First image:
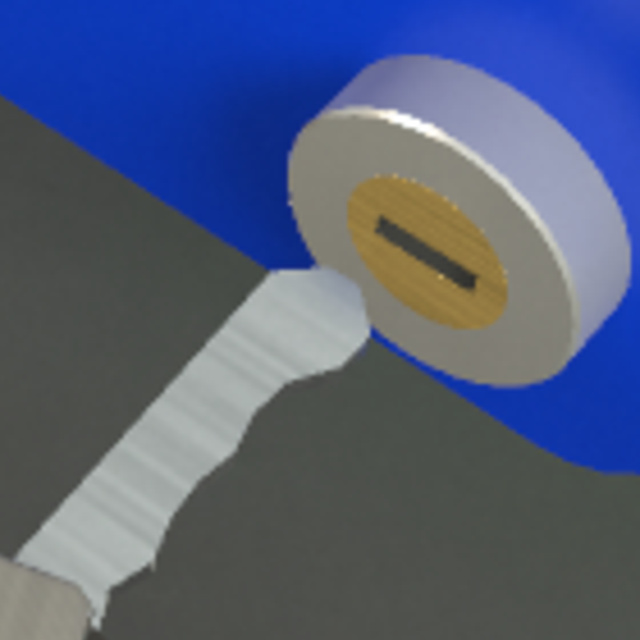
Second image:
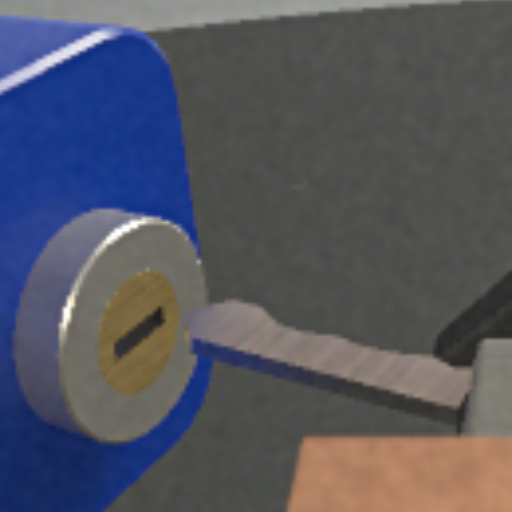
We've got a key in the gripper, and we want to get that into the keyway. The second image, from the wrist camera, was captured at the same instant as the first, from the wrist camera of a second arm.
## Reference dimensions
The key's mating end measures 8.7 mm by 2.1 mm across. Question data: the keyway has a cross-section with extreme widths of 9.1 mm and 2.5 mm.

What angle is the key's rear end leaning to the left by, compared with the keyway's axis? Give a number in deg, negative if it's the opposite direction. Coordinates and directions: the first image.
-2
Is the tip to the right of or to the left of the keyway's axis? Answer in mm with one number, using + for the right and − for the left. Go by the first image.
-3
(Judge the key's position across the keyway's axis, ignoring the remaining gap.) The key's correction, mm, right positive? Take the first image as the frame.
3 mm
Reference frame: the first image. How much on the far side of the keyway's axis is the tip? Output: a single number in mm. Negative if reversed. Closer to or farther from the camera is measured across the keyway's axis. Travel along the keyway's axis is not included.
-4
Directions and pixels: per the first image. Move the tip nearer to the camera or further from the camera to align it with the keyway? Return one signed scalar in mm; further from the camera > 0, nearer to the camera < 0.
4
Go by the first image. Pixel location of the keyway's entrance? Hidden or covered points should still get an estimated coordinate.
(425, 253)
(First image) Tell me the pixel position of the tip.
(342, 284)
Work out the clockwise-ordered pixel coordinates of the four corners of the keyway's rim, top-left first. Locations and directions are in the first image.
(378, 213), (477, 275), (472, 294), (375, 233)
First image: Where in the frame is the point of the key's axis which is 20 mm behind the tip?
(180, 469)
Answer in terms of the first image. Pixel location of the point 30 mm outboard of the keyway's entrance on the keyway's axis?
(182, 510)
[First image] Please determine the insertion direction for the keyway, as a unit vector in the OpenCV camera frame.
[0.65, -0.60, 0.47]
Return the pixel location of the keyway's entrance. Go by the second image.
(139, 333)
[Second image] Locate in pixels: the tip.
(191, 320)
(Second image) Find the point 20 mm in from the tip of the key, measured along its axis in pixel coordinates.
(351, 362)
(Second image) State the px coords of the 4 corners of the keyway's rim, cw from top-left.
(112, 343), (161, 305), (164, 323), (116, 362)
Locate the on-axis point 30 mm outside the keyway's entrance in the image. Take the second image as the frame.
(360, 394)
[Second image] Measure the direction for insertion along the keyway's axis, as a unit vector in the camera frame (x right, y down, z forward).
[-0.90, -0.24, 0.37]
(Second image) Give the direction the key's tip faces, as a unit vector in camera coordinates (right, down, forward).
[-0.92, -0.24, 0.33]
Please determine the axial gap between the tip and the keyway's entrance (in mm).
10
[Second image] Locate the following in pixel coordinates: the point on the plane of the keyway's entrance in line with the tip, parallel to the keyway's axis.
(124, 302)
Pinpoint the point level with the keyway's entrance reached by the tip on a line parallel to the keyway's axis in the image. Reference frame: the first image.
(419, 205)
